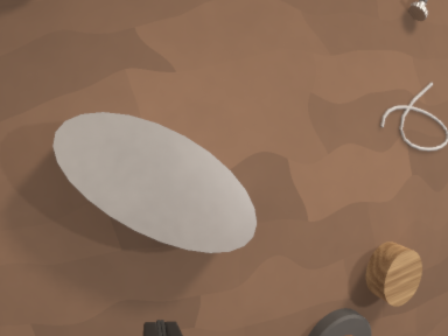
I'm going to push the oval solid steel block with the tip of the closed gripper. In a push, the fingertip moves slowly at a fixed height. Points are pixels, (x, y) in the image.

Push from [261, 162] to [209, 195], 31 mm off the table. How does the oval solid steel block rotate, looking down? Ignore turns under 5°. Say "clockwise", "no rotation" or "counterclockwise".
clockwise

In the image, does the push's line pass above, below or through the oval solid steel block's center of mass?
Below it

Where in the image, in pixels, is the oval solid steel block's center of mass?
[157, 181]

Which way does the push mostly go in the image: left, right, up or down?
left
